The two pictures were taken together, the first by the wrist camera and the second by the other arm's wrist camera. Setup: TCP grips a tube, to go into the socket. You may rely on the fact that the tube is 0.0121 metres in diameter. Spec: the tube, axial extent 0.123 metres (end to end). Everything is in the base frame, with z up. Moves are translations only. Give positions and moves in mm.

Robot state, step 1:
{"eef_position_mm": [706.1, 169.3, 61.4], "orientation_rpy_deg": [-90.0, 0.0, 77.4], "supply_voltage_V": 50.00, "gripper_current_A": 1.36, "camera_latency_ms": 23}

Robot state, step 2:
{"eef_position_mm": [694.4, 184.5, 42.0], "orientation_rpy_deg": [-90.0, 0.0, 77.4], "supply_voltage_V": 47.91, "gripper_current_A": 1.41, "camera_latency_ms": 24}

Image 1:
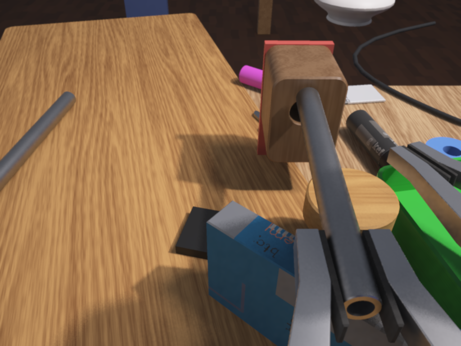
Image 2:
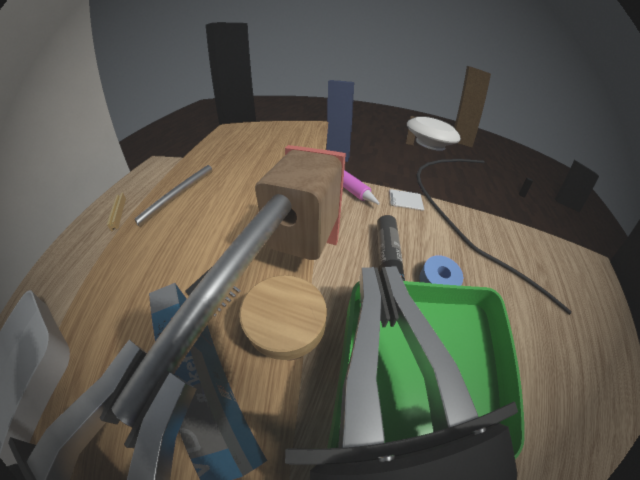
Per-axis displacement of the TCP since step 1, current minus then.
[-11.7, 15.2, -19.4]
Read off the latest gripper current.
1.41 A
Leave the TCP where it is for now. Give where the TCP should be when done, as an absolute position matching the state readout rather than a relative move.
[694.4, 184.5, 42.0]
